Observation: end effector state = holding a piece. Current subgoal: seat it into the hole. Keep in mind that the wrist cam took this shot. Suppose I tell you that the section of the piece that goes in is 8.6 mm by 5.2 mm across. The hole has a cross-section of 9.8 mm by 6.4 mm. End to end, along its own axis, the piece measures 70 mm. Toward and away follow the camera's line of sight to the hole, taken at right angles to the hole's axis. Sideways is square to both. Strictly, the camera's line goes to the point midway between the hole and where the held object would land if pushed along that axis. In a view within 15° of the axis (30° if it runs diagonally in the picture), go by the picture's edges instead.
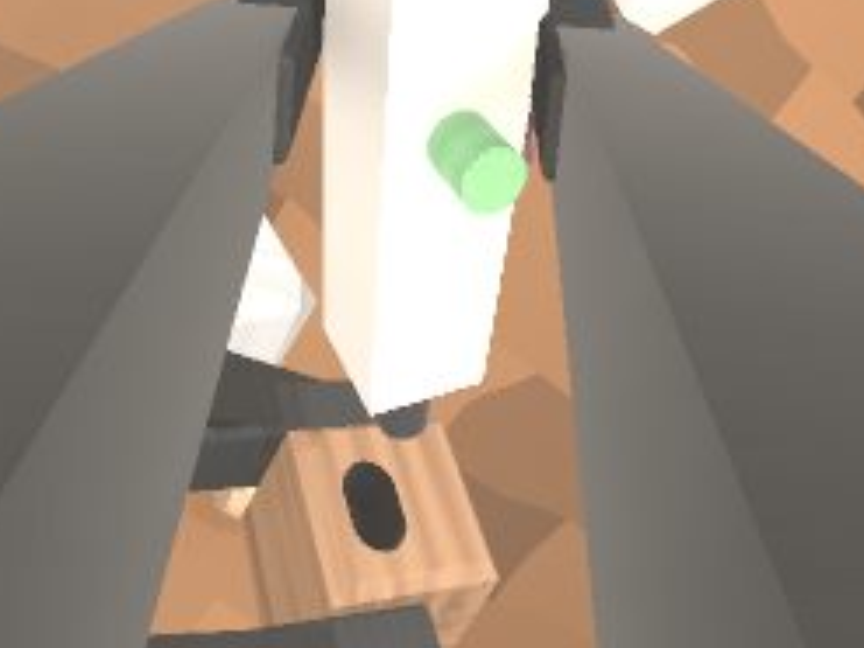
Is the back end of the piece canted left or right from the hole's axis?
Left
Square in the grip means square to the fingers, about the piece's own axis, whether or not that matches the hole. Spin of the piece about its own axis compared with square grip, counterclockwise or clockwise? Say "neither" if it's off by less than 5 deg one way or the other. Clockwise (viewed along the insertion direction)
Counterclockwise
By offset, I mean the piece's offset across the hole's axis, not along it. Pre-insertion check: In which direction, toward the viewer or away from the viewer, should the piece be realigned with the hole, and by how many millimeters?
Away from the viewer, 2 mm
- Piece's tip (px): (396, 410)
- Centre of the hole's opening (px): (374, 504)
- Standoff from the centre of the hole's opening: 13 mm
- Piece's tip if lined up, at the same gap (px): (426, 418)
